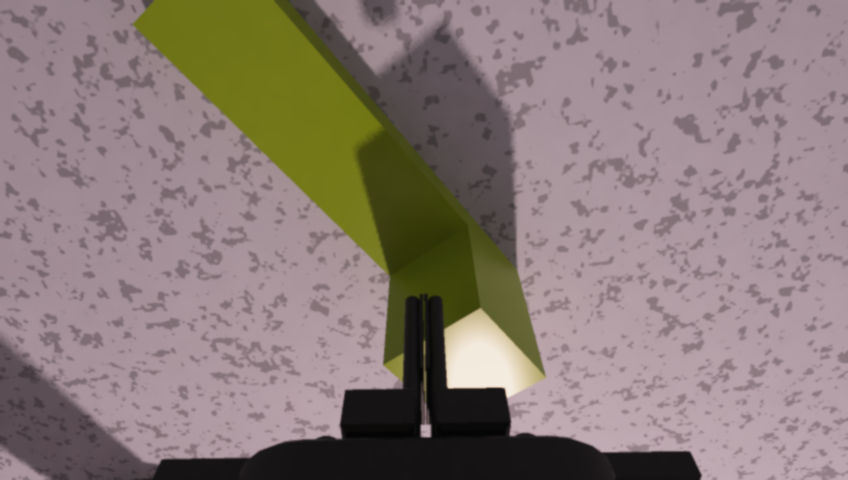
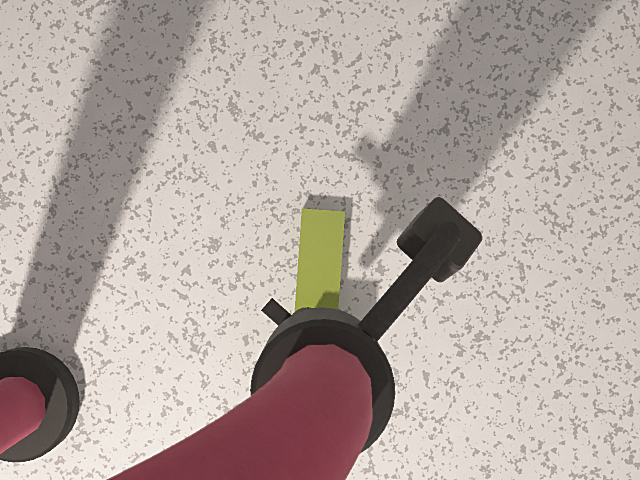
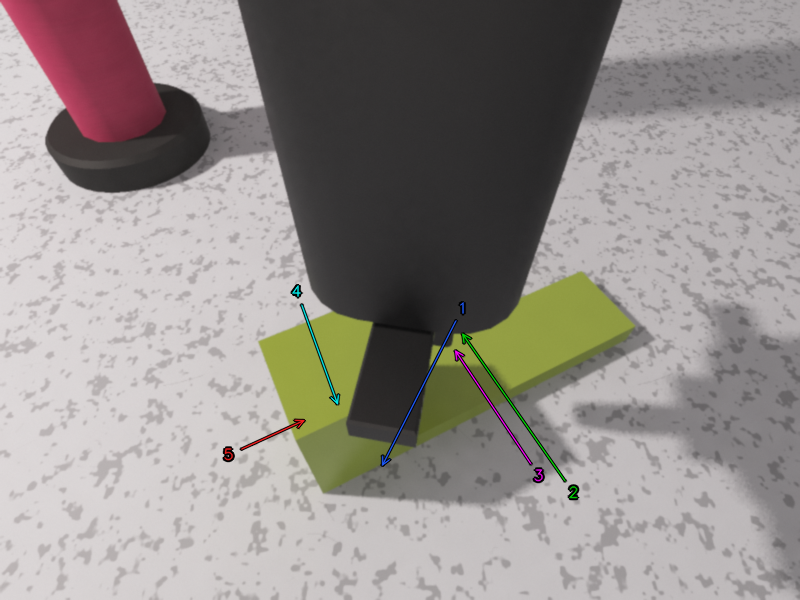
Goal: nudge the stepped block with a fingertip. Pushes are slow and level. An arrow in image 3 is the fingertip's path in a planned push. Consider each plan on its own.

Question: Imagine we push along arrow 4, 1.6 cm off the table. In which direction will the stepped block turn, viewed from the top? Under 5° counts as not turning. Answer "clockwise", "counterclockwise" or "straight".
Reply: counterclockwise

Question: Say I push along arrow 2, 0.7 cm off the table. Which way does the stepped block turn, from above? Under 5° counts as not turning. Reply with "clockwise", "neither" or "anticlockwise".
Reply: anticlockwise

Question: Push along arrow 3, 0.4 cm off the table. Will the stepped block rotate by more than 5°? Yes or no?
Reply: Yes
